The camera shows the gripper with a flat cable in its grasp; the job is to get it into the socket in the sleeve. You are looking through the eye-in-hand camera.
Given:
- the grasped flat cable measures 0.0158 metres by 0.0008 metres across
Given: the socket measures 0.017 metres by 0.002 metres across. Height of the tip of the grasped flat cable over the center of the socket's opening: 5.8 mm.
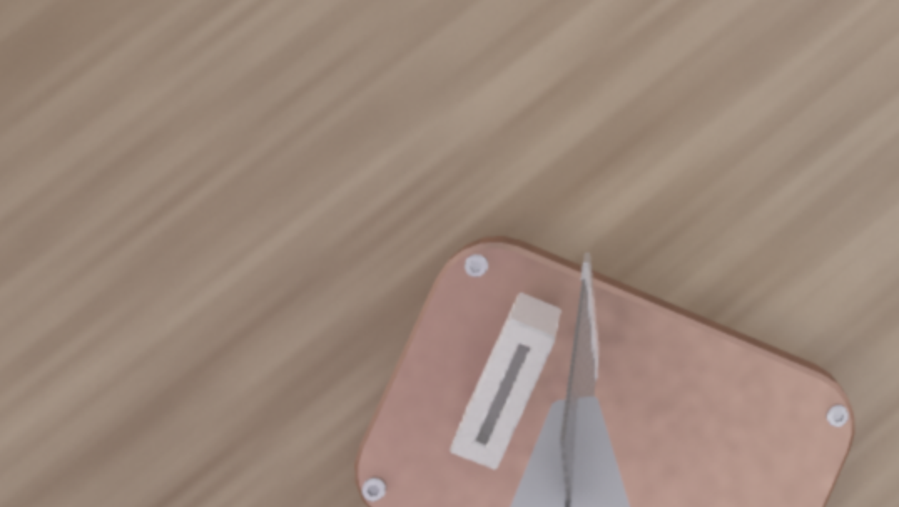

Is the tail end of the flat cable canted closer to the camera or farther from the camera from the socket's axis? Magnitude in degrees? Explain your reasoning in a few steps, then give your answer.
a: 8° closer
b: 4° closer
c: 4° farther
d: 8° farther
Tip at (592, 300)
20 mm back along its center line: (585, 364)
If it were straight, that would be at (588, 343)
The difference has a component of 21.7 px farther from the camera
At about 7.52 px/mm, that's 21.7 / 7.52 = 2.9 mm
Its tail end leans asin(2.9 / 20) = 8° that way, so its tip points closer to the camera
Answer: d
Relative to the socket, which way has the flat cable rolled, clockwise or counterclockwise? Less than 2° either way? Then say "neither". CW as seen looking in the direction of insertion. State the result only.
counterclockwise
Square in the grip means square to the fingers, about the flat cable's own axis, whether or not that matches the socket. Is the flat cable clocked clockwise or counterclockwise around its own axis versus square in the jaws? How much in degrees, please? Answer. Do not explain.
clockwise, 1°
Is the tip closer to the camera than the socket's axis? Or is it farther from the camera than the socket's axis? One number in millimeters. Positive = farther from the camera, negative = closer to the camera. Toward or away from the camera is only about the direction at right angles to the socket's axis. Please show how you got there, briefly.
Tip at (592, 300), socket at (502, 395)
Gap along the axis ≈ 5.8 mm
Pushed straight in, it lands at (592, 290)
Its miss has a component of 118.5 px closer to the camera
Scale that way ≈ 6.25 px/mm
Offset = 118.5 / 6.25 = 19.0 mm
Answer: -19.0
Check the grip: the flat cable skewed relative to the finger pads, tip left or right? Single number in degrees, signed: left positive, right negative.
1
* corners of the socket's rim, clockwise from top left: (519, 343), (530, 348), (486, 446), (474, 442)
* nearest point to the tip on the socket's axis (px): (498, 409)
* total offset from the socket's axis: 21.7 mm
